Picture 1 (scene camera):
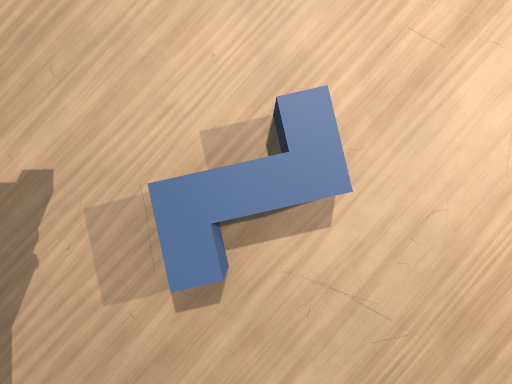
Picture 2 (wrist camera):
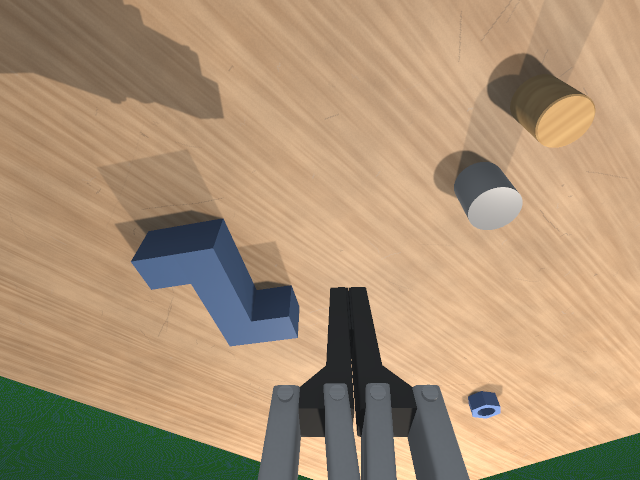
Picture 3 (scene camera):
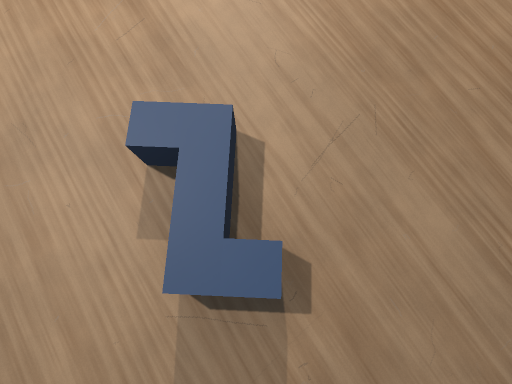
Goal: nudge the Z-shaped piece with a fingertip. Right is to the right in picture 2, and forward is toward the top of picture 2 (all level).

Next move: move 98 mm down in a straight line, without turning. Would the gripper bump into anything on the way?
No.
